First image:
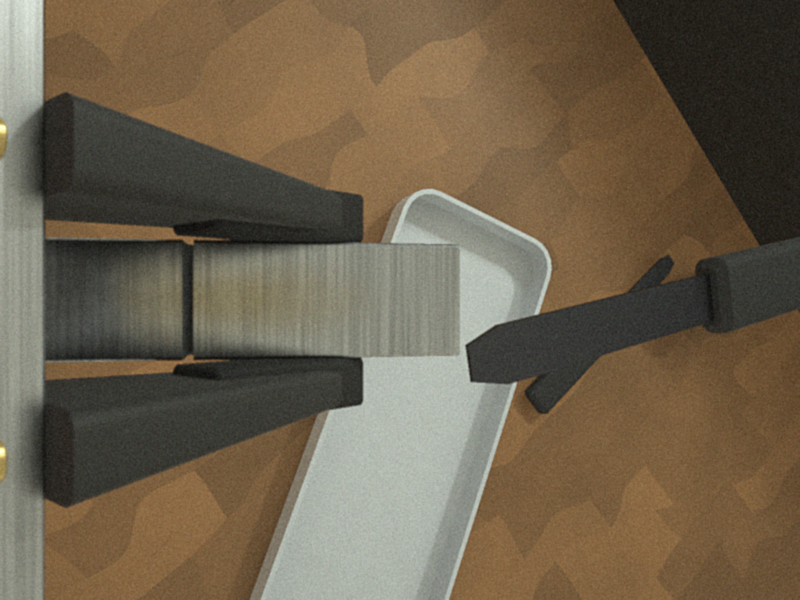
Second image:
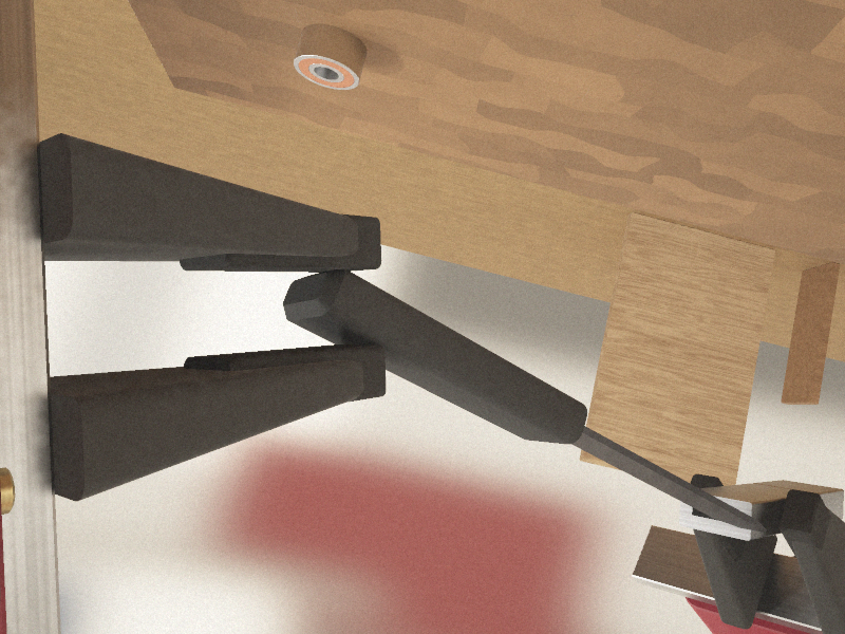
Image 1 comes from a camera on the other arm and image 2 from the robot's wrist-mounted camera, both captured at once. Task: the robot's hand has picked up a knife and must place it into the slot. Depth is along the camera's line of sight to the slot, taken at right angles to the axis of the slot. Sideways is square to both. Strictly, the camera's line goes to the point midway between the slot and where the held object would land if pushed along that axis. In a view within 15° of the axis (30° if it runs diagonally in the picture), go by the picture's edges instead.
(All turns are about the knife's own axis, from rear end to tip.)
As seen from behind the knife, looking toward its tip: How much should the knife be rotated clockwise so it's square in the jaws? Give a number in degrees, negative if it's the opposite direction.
4
